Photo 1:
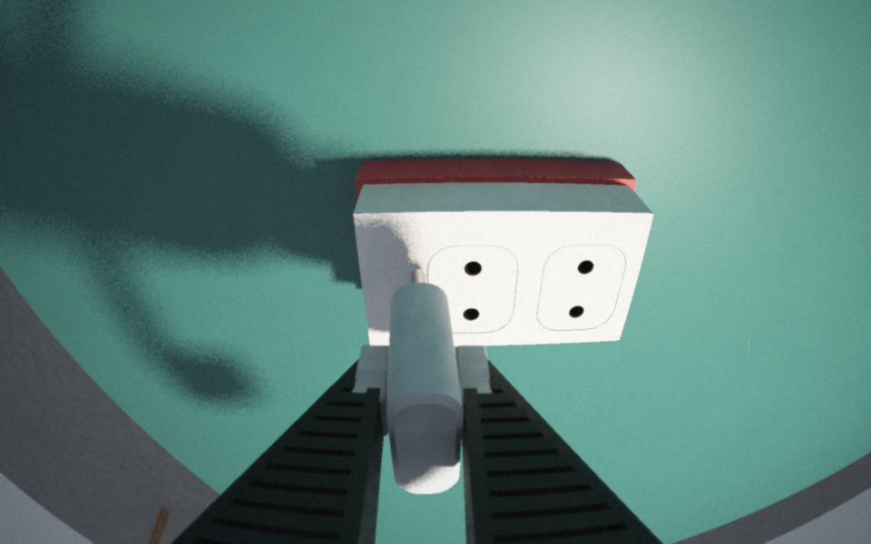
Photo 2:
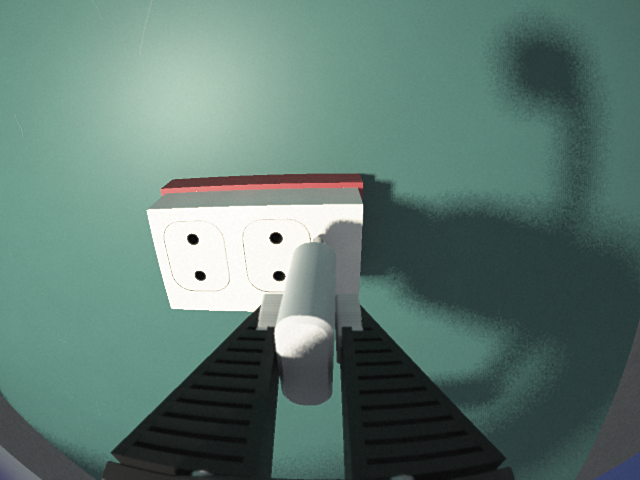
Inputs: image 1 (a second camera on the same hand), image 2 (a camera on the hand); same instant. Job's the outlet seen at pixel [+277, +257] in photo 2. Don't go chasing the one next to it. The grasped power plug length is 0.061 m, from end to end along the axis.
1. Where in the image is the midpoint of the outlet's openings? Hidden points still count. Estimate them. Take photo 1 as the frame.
(472, 292)

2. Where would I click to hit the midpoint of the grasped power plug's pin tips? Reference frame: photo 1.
(418, 298)

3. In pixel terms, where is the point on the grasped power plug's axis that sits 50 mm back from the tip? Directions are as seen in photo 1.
(424, 418)

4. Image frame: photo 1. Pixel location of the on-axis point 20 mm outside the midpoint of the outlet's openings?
(476, 332)

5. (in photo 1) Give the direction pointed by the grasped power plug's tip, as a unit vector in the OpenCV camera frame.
[-0.06, -0.54, 0.84]

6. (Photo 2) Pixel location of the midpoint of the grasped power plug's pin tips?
(317, 260)

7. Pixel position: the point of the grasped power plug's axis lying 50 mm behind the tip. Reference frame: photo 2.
(308, 344)

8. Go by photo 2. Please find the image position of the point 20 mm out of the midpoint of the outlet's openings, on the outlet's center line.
(272, 283)

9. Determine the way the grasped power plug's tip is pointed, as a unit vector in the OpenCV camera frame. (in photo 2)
[0.06, -0.47, 0.88]

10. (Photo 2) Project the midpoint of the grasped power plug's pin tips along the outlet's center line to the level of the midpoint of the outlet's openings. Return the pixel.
(318, 257)

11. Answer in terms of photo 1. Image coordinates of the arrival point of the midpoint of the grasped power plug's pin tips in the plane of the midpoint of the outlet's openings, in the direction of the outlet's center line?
(418, 293)

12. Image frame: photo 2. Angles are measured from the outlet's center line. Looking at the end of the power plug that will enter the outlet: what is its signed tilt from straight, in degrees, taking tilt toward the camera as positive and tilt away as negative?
2°

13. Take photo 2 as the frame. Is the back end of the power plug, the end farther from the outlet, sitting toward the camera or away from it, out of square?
Away from it

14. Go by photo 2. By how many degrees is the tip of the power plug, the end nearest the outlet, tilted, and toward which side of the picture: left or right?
3° to the right

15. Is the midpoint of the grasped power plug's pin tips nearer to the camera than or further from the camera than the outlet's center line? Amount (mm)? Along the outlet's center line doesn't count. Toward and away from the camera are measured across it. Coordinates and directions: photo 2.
nearer, 2.7 mm

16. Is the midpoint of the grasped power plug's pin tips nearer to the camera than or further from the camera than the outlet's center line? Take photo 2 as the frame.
nearer
